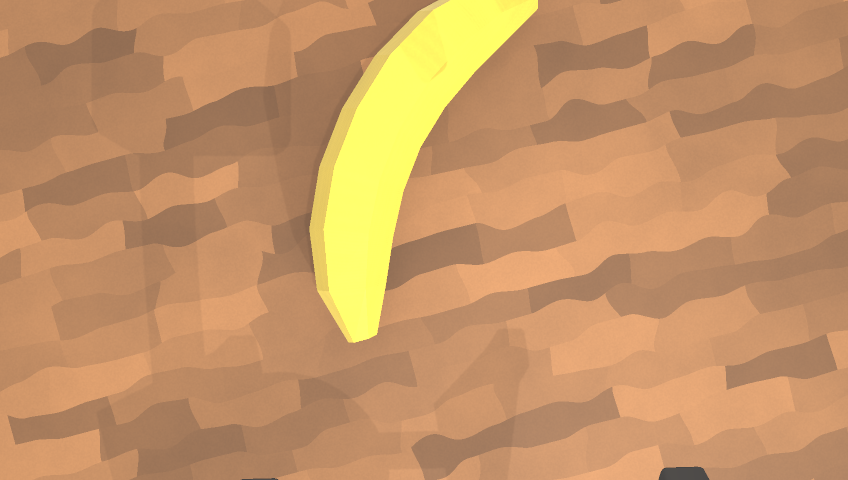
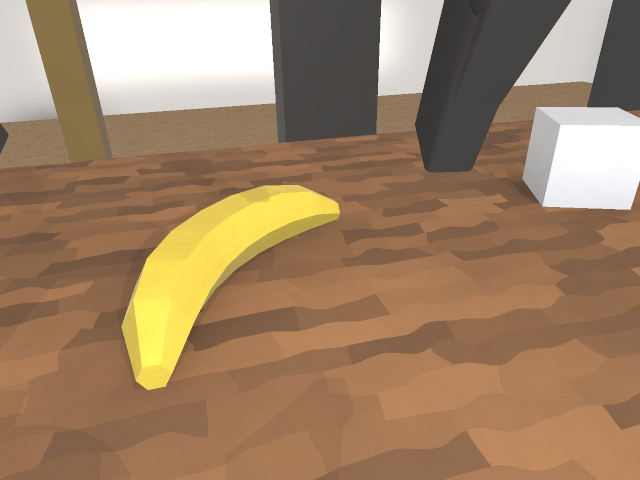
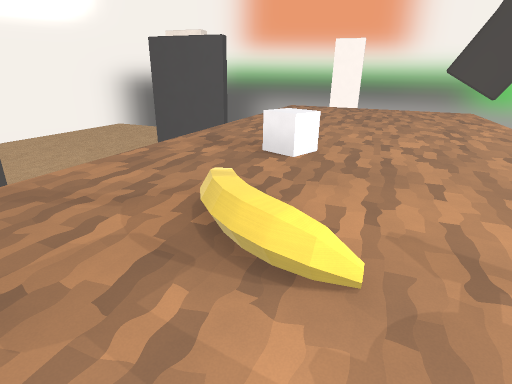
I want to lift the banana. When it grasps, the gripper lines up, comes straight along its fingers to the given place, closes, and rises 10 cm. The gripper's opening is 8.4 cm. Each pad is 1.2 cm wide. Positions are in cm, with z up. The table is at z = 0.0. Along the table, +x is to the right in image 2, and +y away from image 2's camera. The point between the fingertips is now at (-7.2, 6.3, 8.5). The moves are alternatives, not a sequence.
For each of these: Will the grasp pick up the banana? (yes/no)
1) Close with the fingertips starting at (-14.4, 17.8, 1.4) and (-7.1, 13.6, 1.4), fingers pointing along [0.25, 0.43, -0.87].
yes
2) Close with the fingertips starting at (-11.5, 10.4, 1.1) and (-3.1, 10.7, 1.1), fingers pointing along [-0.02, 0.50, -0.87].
no
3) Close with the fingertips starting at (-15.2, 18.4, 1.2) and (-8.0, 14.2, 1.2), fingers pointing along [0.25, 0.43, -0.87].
yes
